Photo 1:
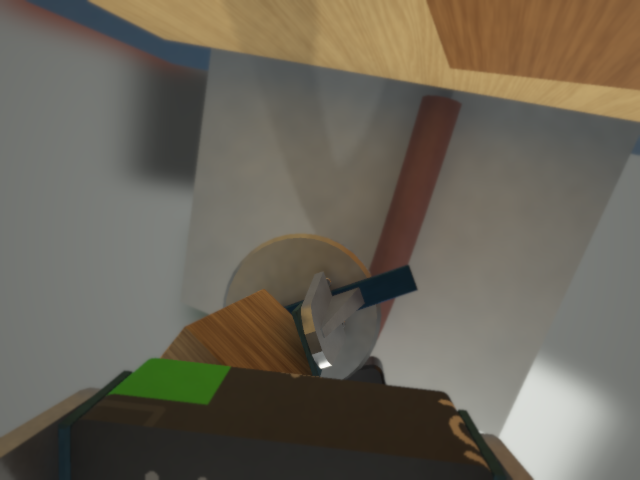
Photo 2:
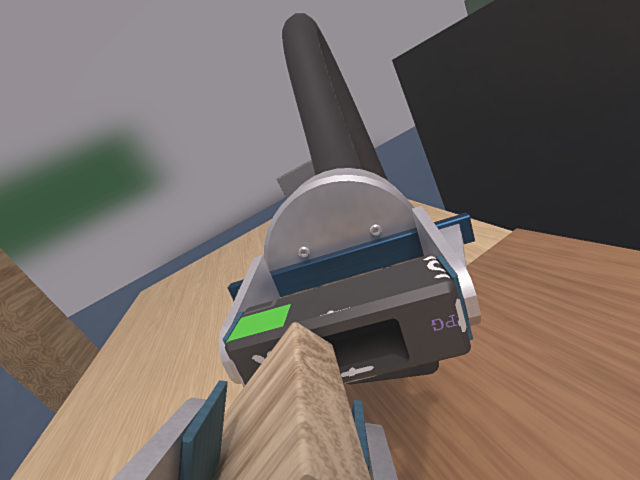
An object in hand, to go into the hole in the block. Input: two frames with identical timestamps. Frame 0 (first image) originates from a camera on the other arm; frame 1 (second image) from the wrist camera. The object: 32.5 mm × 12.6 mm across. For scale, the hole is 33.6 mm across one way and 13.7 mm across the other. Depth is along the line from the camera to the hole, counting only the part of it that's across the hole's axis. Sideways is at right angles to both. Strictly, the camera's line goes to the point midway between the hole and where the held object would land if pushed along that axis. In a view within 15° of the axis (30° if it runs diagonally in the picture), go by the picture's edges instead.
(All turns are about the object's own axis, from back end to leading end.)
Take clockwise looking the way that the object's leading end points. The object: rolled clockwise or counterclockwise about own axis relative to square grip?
Clockwise
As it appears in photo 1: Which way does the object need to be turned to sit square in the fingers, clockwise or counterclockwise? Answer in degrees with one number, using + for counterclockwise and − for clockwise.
-29
